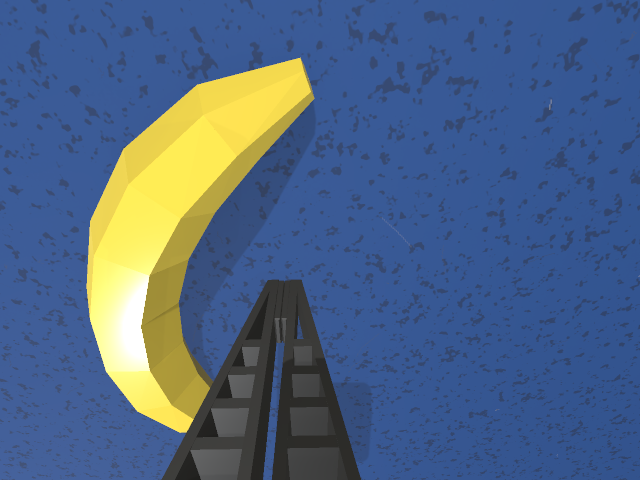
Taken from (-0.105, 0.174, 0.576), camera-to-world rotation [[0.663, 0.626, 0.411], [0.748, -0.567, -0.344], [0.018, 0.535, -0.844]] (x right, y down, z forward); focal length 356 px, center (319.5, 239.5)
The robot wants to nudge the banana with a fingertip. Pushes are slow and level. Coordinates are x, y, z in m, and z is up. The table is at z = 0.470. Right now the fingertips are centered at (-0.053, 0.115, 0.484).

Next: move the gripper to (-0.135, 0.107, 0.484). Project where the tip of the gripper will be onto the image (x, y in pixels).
(31, 119)

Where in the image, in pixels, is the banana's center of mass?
(165, 298)

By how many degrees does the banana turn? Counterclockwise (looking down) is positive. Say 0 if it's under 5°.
38

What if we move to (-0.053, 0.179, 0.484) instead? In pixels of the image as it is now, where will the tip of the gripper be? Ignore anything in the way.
(453, 169)

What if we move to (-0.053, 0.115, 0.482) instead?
(285, 287)

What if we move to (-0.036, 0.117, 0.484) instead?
(323, 315)

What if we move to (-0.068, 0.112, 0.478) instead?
(250, 258)
